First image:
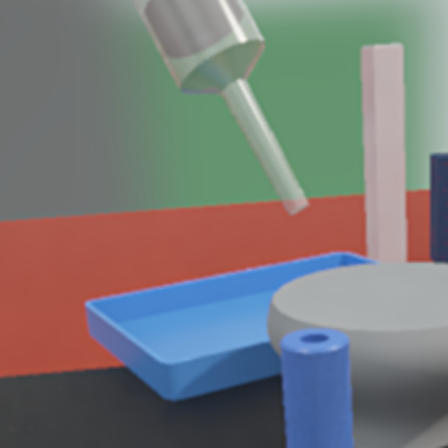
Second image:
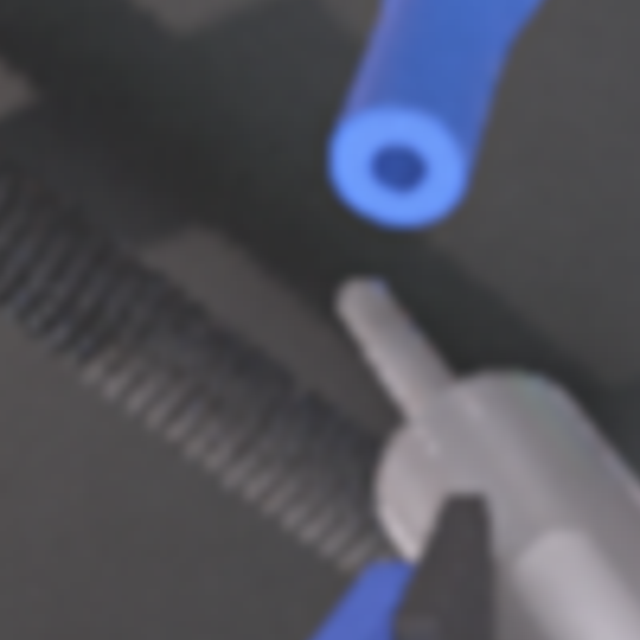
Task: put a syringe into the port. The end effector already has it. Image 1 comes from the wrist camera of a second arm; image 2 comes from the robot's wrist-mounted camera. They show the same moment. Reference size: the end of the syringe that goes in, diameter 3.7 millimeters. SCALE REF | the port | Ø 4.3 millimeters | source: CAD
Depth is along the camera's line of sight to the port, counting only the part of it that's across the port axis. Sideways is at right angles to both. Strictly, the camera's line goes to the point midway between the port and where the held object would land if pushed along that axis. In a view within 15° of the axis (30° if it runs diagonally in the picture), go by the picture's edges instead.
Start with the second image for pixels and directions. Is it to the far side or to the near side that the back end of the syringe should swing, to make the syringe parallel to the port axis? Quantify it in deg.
far side, 13°
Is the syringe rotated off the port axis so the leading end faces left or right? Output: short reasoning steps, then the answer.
Leading end at [361, 299]
30 mm back along its center line: [538, 544]
If it were straight, that would be at [263, 596]
The difference has a component of 245.1 px right
At about 17.96 px/mm, that's 245.1 / 17.96 = 13.6 mm
Its back end leans asin(13.6 / 30) = 27° that way, so its leading end points left
Answer: left
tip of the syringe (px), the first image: [298, 209]
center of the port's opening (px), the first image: [314, 338]
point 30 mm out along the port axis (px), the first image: [302, 122]
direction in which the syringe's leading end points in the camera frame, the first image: [0.47, 0.88, 0.04]
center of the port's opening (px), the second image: [398, 168]
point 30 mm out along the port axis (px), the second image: [316, 412]
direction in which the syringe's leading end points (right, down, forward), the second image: [-0.49, -0.45, 0.74]
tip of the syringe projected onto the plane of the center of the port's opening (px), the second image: [408, 157]
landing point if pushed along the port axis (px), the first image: [306, 339]
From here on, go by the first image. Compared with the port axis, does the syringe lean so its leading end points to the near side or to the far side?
near side
